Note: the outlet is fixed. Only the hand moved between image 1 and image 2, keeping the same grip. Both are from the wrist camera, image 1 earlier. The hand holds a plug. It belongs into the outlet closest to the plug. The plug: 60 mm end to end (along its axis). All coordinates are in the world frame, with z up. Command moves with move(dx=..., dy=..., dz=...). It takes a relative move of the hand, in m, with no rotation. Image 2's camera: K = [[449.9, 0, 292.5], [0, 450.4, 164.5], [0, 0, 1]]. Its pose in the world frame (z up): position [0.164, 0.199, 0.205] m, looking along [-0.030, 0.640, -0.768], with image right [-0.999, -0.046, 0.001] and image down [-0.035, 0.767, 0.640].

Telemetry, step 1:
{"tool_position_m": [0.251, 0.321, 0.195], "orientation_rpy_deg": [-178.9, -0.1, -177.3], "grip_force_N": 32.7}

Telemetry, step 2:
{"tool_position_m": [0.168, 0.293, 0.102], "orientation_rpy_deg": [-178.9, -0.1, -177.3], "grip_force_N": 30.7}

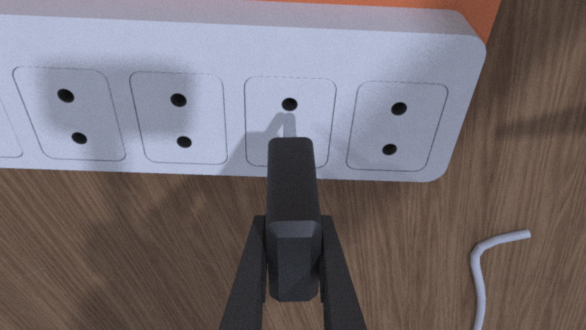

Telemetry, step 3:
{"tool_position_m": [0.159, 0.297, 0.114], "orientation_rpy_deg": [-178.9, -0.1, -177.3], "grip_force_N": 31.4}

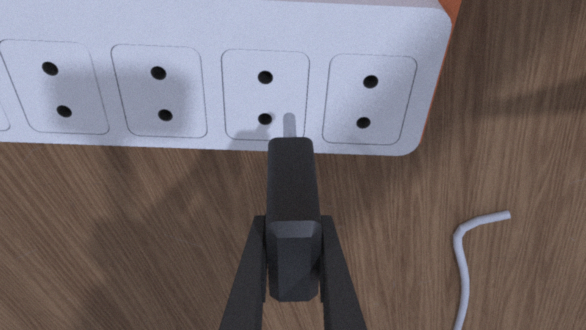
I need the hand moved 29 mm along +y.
move(dx=0.000, dy=0.029, dz=0.000)
